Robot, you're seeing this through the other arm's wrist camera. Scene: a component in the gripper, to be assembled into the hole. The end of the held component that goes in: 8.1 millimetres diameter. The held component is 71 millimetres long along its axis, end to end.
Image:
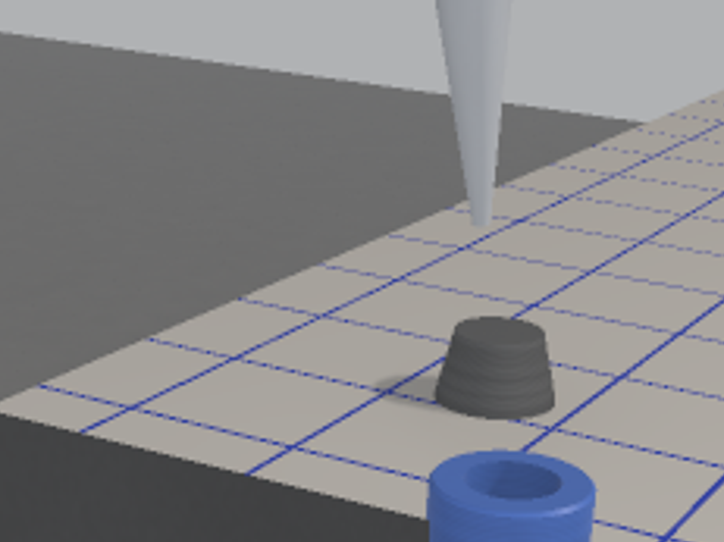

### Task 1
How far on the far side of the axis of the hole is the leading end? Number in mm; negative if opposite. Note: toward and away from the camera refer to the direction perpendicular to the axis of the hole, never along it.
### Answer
+10

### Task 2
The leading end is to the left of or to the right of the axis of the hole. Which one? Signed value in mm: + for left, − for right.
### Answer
+5

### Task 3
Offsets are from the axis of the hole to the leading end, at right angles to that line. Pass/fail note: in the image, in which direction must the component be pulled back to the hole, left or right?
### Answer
Right

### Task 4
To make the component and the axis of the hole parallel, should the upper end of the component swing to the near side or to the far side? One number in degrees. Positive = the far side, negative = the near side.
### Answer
+3

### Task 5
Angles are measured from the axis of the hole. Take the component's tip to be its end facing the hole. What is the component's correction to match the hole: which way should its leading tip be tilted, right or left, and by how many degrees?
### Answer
Left, 6 degrees
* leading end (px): [481, 224]
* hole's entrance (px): [512, 479]
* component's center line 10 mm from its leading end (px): [477, 107]
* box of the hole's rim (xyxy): [463, 461, 562, 499]
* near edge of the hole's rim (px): [511, 499]
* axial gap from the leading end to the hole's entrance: 20 mm
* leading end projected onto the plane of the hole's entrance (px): [466, 438]
